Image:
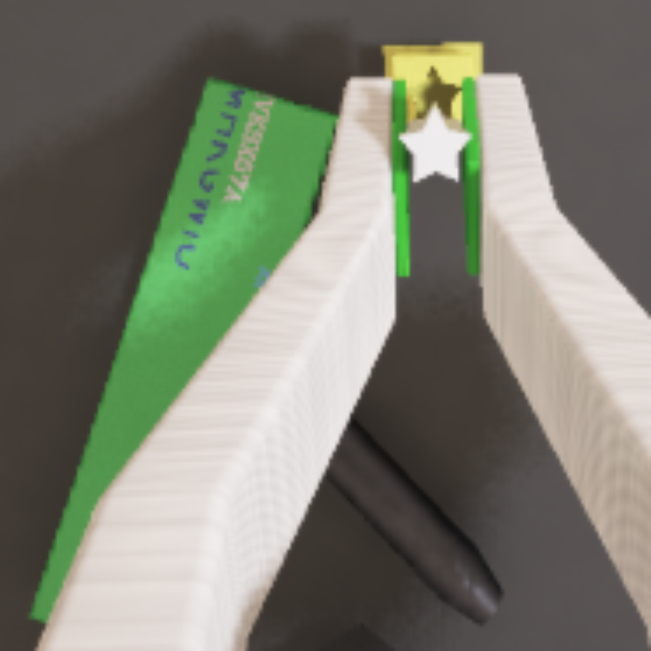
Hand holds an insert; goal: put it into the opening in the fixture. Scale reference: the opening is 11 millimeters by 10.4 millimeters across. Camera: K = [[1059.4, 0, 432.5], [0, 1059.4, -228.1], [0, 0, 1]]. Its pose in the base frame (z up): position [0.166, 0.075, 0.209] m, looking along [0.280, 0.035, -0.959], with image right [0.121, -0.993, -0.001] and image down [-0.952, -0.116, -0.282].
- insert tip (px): (435, 129)
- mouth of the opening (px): (433, 97)
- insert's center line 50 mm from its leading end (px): (435, 147)
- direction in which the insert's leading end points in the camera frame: [0.00, 0.28, 0.96]
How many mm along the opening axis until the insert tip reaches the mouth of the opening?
Hard to tell from nearly end-on: about 0 to 14 mm. A look from the side would help.
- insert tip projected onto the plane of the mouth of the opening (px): (435, 127)
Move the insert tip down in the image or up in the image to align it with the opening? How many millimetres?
up, 5 mm
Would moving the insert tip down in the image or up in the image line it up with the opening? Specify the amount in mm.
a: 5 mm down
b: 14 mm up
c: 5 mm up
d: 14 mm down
c
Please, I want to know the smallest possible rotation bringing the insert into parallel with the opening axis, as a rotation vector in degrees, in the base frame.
[0, 0, 0]
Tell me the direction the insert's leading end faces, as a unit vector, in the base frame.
[0.00, 0.00, -1.00]
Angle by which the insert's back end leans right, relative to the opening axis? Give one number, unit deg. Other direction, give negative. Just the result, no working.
0.0
